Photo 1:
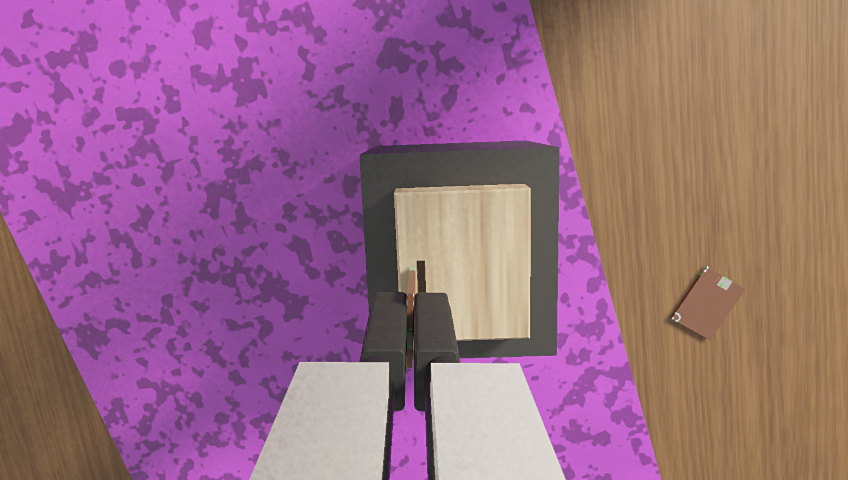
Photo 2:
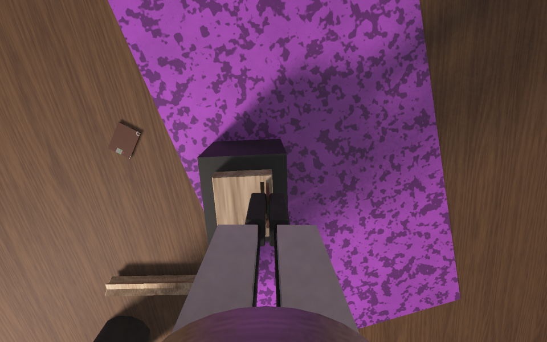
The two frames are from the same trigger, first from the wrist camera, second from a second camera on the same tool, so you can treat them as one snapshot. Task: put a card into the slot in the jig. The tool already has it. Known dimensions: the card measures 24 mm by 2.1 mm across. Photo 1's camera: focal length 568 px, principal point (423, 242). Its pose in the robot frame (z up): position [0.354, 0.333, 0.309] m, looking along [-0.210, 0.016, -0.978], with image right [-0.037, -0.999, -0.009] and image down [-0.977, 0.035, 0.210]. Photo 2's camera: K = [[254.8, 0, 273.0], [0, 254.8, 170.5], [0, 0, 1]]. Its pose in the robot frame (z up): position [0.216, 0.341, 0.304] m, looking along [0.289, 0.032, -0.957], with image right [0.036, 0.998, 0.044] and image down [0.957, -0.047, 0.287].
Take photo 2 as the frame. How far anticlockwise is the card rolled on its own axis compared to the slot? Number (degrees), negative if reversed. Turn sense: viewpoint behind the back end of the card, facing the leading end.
-3.1
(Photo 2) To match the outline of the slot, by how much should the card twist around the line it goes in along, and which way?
Anticlockwise, 3.1°.
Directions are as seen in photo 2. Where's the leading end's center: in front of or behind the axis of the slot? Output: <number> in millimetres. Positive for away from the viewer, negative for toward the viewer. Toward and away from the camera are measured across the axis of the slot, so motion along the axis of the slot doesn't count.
-1.5
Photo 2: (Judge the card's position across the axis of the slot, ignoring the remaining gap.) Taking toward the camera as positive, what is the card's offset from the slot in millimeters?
1.5 mm
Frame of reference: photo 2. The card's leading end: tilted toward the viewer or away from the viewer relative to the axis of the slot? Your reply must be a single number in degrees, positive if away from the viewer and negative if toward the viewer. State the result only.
0.1
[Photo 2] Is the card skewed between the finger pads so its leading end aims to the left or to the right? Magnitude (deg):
1.3° left
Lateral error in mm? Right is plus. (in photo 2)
3.5 mm
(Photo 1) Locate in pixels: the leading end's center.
(412, 298)
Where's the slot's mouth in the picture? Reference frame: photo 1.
(421, 294)
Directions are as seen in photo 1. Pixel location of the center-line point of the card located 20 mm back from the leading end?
(410, 317)
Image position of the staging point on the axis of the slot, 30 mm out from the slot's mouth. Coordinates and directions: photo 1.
(420, 323)
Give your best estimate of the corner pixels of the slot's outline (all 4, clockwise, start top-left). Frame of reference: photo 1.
(416, 260), (424, 260), (427, 327), (419, 327)
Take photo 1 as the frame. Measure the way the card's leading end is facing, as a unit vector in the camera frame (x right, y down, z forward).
[0.00, -0.21, 0.98]
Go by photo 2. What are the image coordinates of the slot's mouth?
(262, 196)
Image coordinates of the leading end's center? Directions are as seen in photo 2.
(267, 194)
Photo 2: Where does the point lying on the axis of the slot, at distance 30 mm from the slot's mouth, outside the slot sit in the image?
(262, 213)
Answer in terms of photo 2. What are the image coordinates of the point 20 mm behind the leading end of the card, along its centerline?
(267, 205)
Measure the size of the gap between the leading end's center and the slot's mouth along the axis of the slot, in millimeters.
0.2
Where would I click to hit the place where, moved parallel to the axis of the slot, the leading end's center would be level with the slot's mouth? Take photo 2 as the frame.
(267, 194)
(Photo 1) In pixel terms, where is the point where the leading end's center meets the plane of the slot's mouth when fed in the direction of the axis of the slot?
(412, 298)
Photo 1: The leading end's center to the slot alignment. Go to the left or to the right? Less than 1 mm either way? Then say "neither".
Right
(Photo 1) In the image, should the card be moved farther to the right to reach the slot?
Yes
